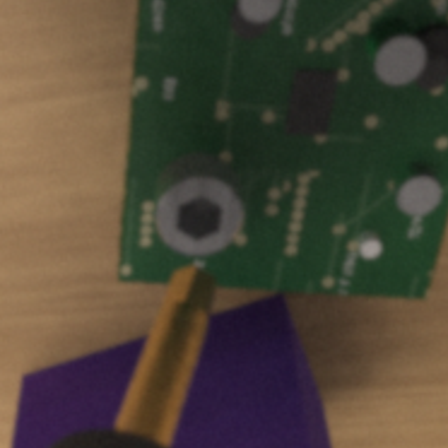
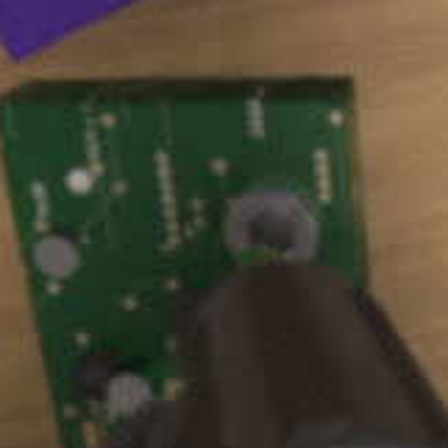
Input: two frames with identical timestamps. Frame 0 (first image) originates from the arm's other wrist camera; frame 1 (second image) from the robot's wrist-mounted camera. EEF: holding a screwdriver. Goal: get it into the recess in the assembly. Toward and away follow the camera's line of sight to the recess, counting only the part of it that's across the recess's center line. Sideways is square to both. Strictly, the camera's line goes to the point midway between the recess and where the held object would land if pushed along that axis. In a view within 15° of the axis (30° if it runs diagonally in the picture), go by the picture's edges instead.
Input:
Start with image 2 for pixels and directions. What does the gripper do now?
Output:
Tilt the screwdriver's rear end 8 degrees left and 10 degrees to the far side, pivoting on its tip. Shift the screwdriver 0.7 mm left and 1.2 mm to the far side. Then slide it straight in.
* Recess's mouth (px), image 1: (199, 218)
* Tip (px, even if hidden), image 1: (195, 284)
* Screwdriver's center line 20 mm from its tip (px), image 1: (167, 364)
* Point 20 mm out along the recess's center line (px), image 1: (203, 281)
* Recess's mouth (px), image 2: (270, 234)
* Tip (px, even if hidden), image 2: (260, 266)
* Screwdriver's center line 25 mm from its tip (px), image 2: (274, 307)
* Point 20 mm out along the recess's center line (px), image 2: (252, 271)
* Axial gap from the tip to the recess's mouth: 19.8 mm
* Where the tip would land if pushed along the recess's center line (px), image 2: (277, 229)
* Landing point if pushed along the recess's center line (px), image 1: (191, 222)
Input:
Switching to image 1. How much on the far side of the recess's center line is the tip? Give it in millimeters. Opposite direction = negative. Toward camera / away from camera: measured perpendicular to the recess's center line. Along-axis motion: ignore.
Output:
0.5
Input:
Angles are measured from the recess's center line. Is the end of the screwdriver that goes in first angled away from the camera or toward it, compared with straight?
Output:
toward
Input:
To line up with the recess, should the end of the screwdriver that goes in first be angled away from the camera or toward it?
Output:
away
